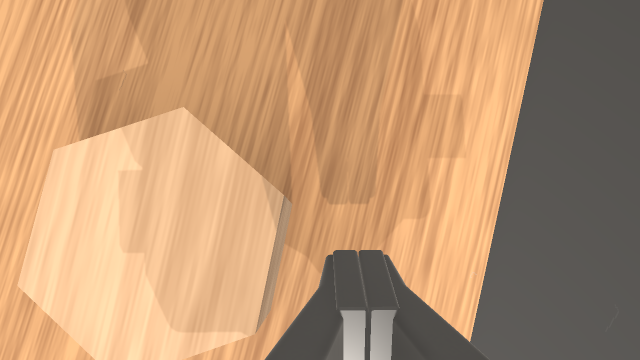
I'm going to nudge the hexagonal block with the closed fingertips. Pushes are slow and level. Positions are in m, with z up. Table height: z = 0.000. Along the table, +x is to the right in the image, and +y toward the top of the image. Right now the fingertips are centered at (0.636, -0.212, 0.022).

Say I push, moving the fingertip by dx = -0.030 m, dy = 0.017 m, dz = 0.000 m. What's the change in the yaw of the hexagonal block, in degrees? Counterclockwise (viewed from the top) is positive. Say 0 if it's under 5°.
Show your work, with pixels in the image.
The push goes from (356, 292) to (248, 230).
In the image, it goes mostly left.
The center of mass is at (174, 239). Projected to the push's height, it's at (169, 239).
The push's line passes above the center of mass.
Pushing left, above the center of mass, turns it counterclockwise.
Answer: 6

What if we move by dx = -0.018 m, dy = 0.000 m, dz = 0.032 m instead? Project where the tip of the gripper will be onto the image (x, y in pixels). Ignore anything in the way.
(279, 311)

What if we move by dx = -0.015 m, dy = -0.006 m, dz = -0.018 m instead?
(305, 304)

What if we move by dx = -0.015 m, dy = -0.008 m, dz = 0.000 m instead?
(301, 323)
